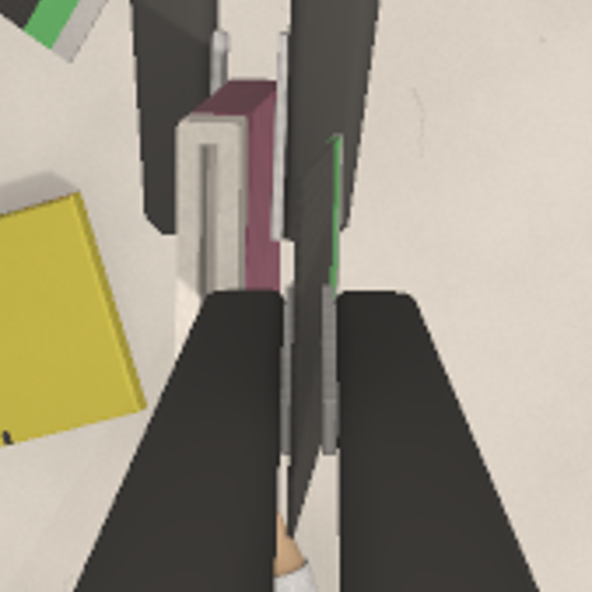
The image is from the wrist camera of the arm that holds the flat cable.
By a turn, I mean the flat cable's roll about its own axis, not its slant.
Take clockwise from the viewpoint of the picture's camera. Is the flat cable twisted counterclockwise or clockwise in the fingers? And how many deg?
clockwise, 1°

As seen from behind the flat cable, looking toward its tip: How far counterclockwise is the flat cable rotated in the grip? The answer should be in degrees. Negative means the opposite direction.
-1

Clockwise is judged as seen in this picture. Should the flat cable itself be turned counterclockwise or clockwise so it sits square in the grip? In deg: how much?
counterclockwise, 1°
